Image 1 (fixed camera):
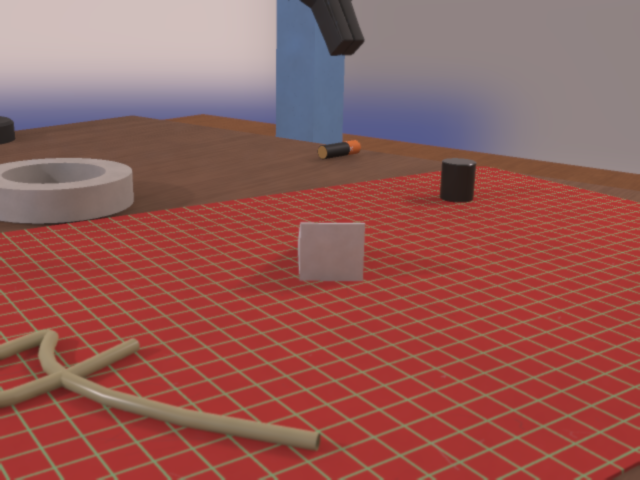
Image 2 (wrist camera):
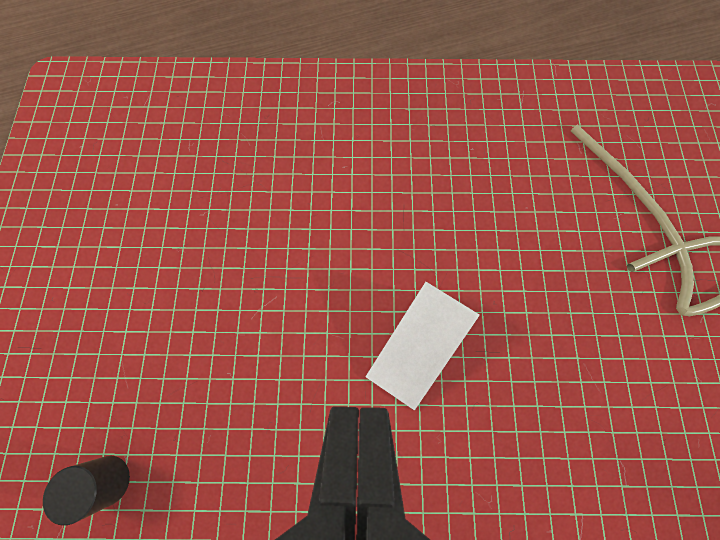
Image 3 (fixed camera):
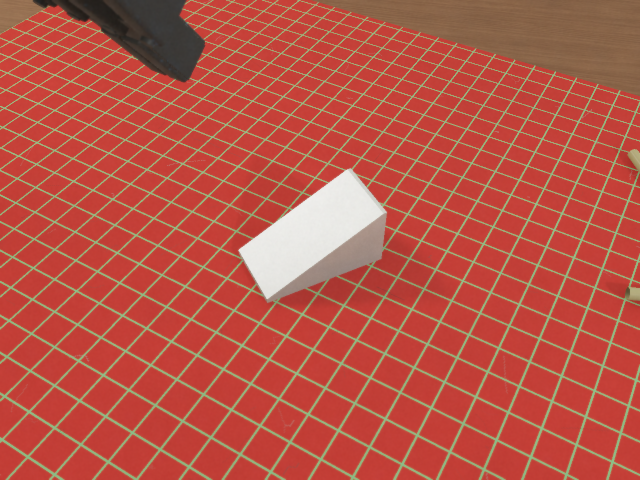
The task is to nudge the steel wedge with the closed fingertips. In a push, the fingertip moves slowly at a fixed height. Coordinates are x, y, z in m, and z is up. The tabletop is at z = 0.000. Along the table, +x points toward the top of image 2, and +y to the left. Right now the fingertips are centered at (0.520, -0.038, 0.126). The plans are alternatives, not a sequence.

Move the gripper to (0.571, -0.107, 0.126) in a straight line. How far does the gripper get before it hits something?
All the way

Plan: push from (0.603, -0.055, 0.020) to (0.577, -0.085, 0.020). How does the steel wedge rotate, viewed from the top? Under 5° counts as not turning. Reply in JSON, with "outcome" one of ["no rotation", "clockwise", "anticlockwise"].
{"outcome": "clockwise"}

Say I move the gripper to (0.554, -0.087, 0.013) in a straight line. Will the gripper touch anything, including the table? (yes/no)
yes

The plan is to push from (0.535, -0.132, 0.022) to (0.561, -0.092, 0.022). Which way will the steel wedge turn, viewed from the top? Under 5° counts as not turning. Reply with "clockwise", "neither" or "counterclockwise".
counterclockwise

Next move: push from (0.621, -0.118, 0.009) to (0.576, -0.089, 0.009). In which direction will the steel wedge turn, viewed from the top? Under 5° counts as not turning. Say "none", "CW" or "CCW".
none

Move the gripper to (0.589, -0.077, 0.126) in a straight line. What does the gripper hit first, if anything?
Nothing
